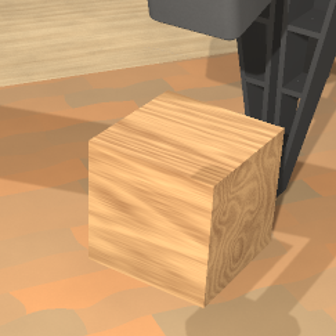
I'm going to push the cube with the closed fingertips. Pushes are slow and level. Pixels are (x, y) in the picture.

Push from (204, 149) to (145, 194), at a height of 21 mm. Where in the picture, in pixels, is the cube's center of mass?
(184, 194)

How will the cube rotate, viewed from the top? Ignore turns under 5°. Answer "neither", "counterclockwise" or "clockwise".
counterclockwise
